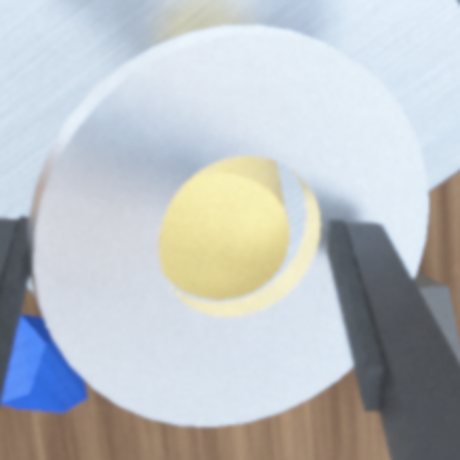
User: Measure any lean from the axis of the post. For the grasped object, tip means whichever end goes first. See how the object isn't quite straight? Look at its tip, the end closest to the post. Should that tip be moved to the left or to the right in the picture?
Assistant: Right

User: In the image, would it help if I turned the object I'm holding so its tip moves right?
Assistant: Yes

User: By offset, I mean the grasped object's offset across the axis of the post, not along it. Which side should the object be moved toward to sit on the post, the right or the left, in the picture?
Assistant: left

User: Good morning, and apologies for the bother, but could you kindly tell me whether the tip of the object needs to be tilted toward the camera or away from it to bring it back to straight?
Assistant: Toward

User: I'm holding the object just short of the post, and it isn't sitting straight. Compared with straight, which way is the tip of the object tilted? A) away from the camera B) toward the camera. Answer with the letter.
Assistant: A

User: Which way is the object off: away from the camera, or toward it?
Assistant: toward

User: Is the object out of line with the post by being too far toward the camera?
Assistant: Yes

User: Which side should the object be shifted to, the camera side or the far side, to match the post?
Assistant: The far side, 5.7 mm.
